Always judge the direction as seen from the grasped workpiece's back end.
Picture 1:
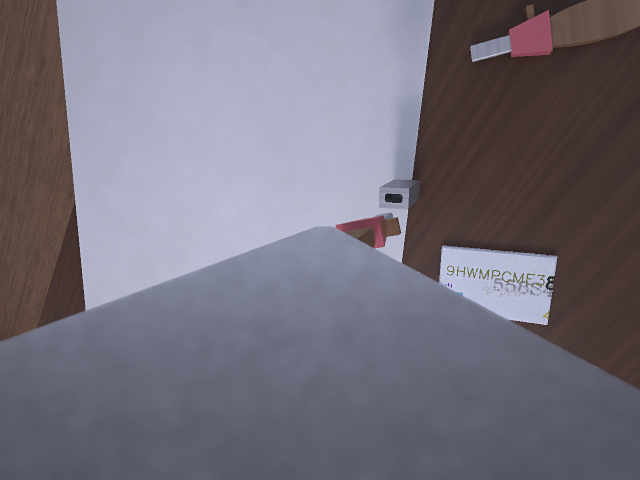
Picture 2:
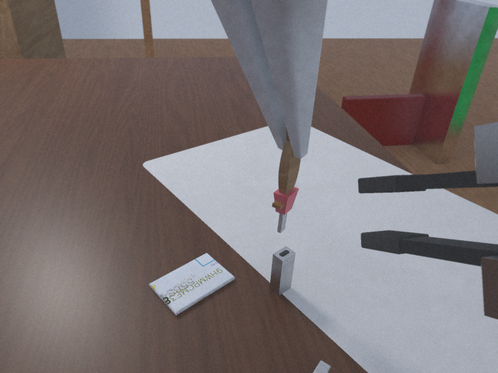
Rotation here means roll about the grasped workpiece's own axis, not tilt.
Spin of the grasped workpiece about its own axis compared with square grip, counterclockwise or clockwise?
counterclockwise

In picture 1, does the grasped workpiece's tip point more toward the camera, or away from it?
away
